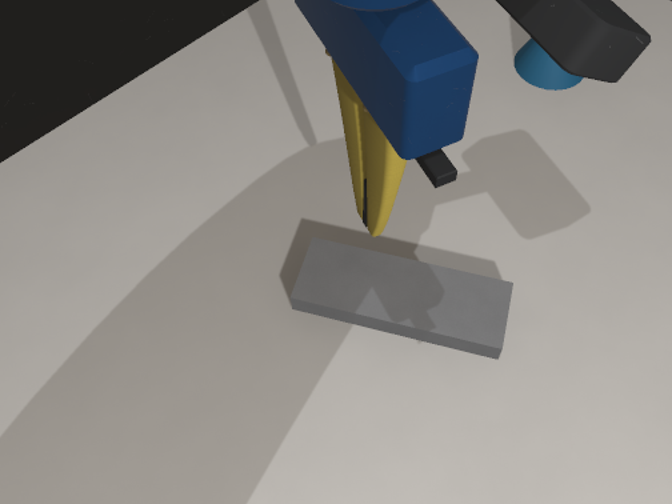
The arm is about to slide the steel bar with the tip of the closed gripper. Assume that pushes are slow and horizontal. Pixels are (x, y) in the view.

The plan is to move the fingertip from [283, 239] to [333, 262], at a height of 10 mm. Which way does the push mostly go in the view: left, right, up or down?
right

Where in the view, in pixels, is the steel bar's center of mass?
[401, 296]

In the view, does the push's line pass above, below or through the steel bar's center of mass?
Through it

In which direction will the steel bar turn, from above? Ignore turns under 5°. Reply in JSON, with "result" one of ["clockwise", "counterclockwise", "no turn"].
{"result": "no turn"}
